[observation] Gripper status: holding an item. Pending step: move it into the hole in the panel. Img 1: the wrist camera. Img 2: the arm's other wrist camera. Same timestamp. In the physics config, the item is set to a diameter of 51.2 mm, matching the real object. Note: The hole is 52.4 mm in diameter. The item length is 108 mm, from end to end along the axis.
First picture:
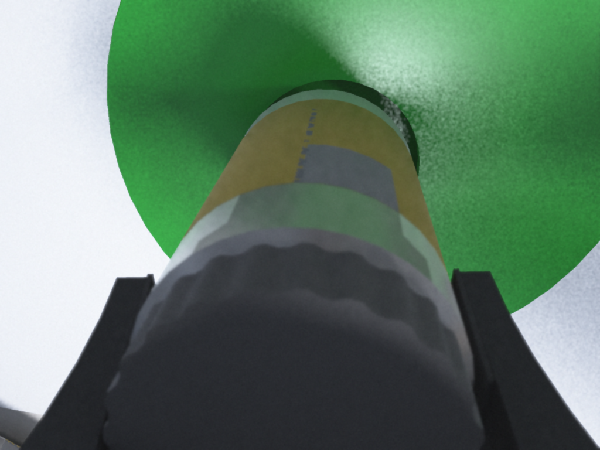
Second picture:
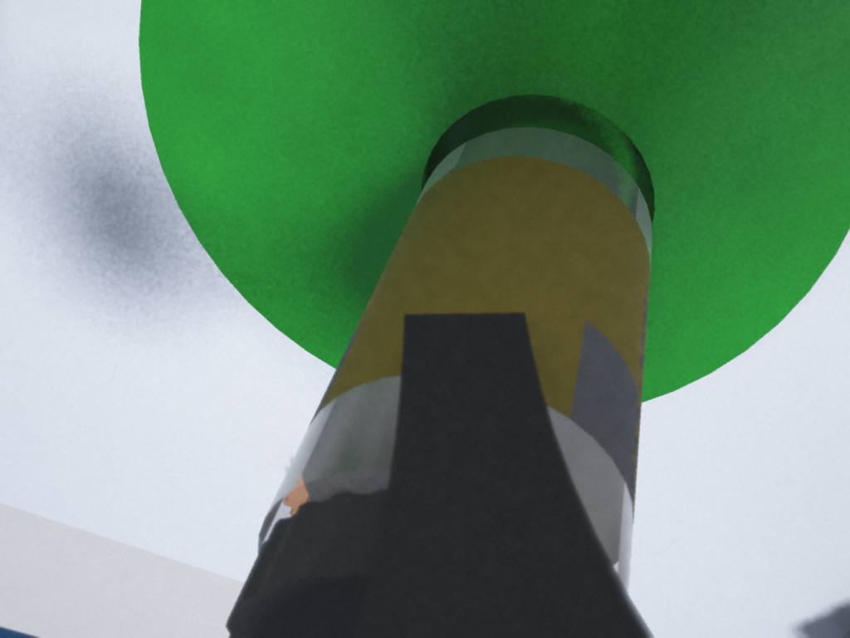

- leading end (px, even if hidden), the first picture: (323, 176)
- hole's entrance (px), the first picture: (332, 167)
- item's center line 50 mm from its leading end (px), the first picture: (314, 251)
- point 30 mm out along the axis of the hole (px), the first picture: (333, 205)
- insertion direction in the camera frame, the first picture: [0.03, -0.41, 0.91]
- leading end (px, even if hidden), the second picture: (532, 230)
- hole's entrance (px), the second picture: (534, 207)
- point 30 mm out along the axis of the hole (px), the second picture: (514, 279)
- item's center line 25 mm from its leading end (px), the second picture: (514, 297)
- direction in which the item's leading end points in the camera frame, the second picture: [0.24, -0.61, 0.76]
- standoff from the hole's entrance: 6.2 mm
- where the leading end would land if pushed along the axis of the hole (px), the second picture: (536, 216)
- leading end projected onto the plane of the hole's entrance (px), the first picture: (323, 169)

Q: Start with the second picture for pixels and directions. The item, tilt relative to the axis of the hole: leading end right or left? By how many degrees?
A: 0°

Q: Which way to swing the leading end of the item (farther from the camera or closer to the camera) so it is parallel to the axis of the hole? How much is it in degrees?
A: farther, 3°

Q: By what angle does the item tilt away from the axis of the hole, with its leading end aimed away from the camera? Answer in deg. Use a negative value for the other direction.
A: -3

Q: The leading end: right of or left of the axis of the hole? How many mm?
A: right, 1.0 mm

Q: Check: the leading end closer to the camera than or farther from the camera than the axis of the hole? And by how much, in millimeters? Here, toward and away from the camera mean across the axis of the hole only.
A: farther, 2.3 mm
